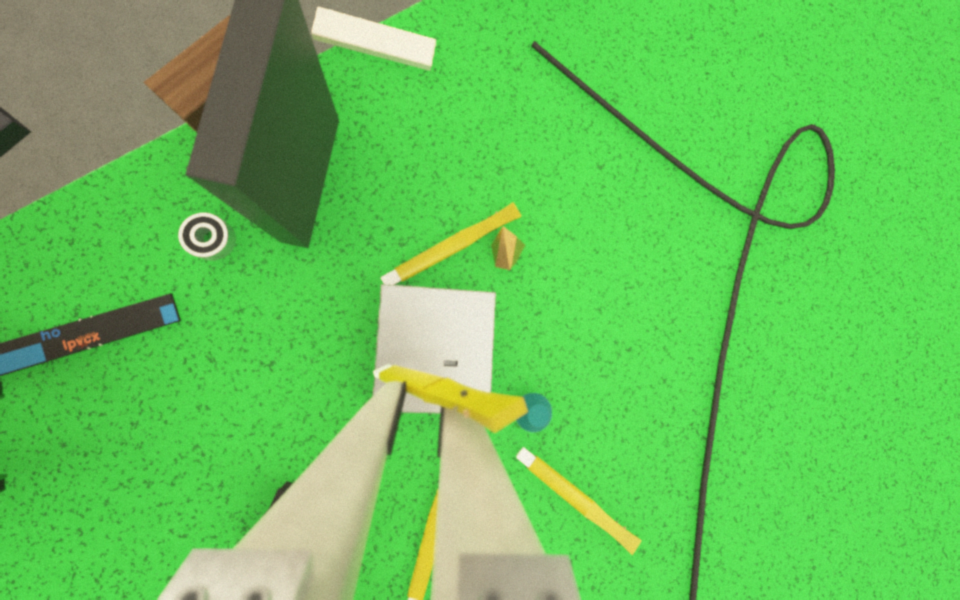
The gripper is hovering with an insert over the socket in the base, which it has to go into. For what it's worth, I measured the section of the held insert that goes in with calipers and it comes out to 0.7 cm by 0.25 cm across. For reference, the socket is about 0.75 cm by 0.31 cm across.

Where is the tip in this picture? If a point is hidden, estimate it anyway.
(381, 370)
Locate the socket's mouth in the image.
(450, 363)
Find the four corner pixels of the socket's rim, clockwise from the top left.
(443, 360), (458, 360), (457, 366), (443, 366)
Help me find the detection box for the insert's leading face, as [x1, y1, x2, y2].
[373, 364, 390, 376]
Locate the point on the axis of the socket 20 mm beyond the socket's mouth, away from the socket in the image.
(454, 366)
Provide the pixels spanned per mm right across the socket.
1.9
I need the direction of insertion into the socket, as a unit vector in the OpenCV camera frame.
[-0.17, 0.09, 0.98]
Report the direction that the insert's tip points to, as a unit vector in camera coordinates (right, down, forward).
[-0.52, 0.04, 0.85]
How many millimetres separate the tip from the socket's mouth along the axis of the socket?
Unclear when looking along the axis: about 25 to 47 mm. A side view would settle it.
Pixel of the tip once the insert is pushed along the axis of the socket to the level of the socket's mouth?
(387, 364)
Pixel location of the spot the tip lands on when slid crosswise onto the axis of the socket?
(458, 369)
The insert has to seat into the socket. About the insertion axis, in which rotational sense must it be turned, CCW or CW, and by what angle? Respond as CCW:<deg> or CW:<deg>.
CW:25
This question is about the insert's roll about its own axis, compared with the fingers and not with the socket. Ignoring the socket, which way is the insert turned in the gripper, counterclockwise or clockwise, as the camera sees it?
It's turned counterclockwise in the gripper.
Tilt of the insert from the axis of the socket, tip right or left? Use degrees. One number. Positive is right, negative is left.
-22
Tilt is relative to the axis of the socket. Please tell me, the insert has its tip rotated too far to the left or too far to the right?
Too far to the left.
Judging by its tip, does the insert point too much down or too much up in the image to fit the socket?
up
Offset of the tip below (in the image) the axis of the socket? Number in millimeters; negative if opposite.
0.2
